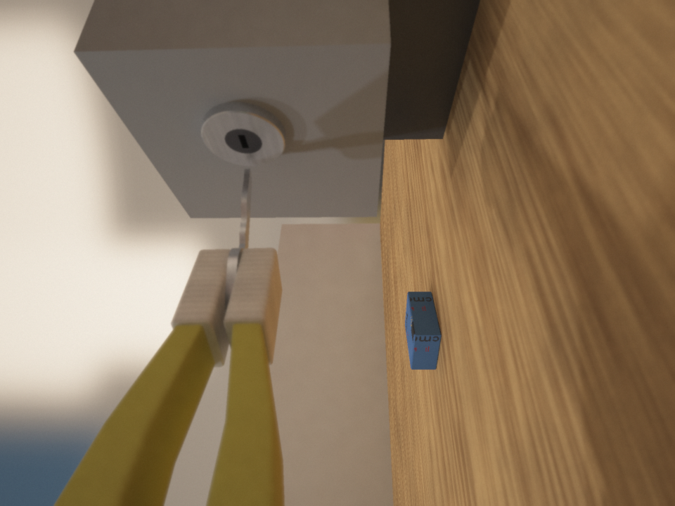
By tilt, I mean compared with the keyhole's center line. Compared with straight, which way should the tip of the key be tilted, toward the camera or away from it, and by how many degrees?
Away from the camera, 4°
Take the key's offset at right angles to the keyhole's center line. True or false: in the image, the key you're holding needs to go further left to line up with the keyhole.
True
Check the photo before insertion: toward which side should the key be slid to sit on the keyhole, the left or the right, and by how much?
The left, 2.7 mm
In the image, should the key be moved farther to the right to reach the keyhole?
No
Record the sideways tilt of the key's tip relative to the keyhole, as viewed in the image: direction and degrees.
Left, 3°
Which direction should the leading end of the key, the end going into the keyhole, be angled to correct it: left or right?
right
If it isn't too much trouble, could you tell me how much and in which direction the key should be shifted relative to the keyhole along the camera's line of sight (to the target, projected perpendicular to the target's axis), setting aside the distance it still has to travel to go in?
11.6 mm toward the camera
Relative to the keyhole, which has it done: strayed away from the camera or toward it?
away
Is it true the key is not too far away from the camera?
No
